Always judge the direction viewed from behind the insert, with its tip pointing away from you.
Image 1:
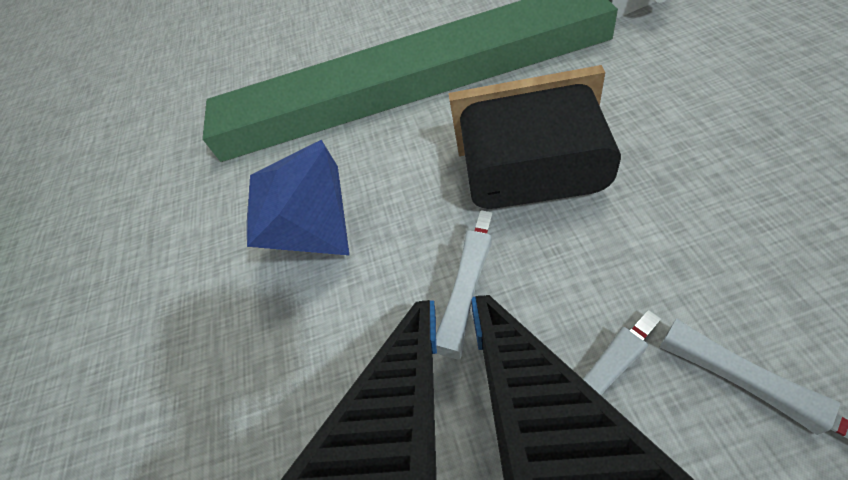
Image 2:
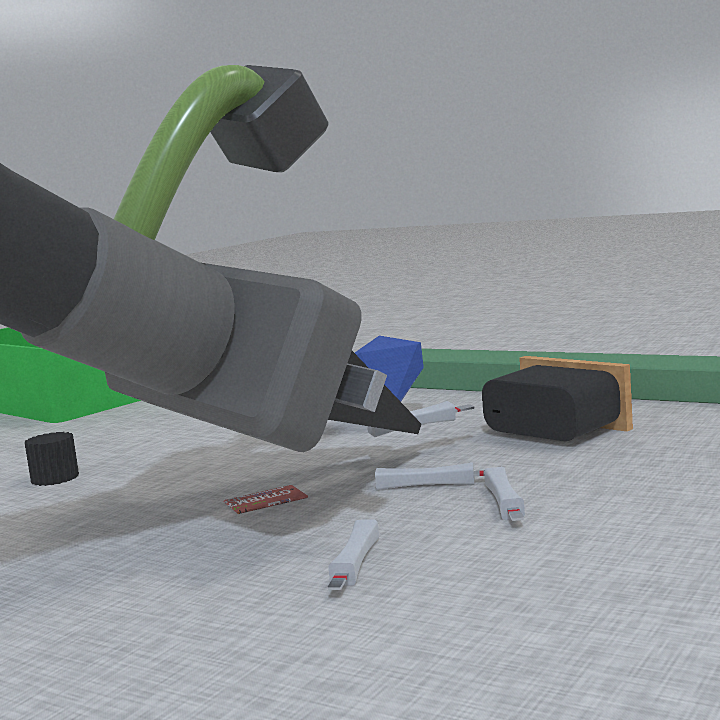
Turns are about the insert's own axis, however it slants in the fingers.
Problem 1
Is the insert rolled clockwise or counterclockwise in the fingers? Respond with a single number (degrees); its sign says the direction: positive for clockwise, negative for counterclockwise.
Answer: 0
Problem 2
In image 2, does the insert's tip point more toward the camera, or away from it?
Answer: Away
